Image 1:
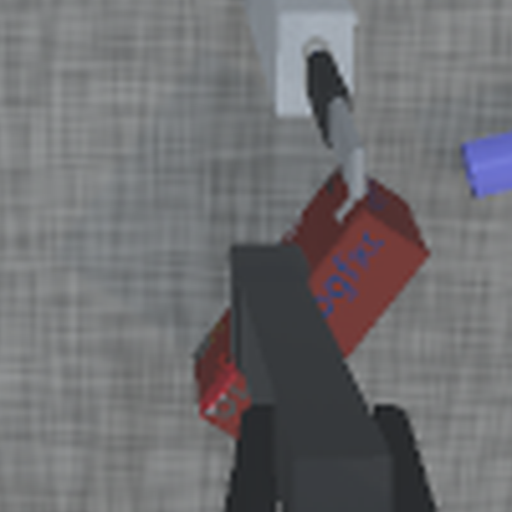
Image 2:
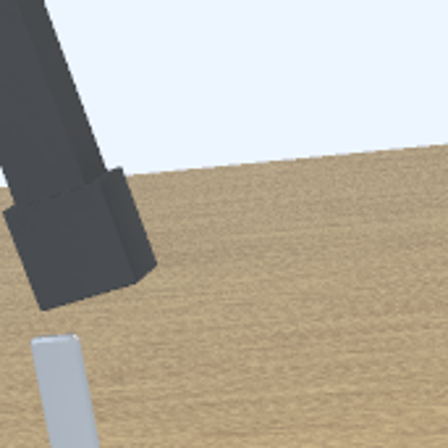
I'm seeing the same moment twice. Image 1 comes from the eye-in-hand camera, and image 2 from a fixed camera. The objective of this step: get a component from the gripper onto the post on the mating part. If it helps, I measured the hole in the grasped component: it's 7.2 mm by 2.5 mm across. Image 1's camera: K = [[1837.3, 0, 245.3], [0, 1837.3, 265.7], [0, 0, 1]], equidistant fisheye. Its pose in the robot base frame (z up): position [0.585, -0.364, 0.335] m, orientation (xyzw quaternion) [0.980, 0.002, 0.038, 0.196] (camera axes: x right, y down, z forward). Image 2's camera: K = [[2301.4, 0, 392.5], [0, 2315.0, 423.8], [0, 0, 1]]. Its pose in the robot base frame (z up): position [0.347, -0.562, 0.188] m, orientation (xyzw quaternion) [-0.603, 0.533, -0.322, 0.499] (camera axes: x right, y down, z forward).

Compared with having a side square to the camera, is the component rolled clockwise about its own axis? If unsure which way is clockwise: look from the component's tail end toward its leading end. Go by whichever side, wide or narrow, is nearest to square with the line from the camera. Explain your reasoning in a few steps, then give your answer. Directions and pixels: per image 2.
Across its leading end, its midline runs from x=51, y=303 to x=148, y=274
Square to the camera, that would run from x=48, y=308 to x=151, y=269
So it's rolled about 24° clockwise
=> yes

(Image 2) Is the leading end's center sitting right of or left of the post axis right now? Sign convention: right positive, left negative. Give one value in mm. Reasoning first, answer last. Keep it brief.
Leading end at x=99, y=289, post at x=53, y=336
Gap along the axis ≈ 8.7 mm
Pushed straight on, it lands at x=112, y=357
Its miss has a component of 54.0 px right
Scale that way ≈ 7.91 px/mm
Offset = 54.0 / 7.91 = 6.8 mm
=> 6.8

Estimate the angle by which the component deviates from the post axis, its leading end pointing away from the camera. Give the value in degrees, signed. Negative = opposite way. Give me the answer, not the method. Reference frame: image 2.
-4

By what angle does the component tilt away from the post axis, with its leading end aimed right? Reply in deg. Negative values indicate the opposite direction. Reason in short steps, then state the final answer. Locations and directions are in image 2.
Leading end at x=99, y=289
30 mm back along its center line: x=11, y=55
If it were straight, that would be at x=54, y=45
The difference has a component of 43.6 px left
At about 8.43 px/mm, that's 43.6 / 8.43 = 5.2 mm
Its tail end leans asin(5.2 / 30) = 10° that way, so its leading end points right
=> 10

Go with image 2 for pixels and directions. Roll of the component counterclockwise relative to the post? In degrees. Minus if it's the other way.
1

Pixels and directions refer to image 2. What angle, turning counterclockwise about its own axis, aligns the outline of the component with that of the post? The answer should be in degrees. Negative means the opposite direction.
-1

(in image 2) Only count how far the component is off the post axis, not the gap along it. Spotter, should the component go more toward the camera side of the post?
No

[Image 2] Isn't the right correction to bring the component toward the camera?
No
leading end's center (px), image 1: x=264, y=296
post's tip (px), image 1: x=359, y=175
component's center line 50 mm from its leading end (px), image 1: x=305, y=408
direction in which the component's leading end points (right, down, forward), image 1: [-0.07, -0.21, 0.98]
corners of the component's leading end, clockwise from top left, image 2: x=39, y=313, x=63, y=293, x=159, y=265, x=137, y=284
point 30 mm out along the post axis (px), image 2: x=9, y=108
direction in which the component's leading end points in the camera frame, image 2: [0.32, 0.91, 0.25]
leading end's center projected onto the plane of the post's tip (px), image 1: x=258, y=269

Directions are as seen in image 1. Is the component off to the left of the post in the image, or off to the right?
It's off to the left.

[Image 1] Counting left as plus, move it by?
-15.7 mm
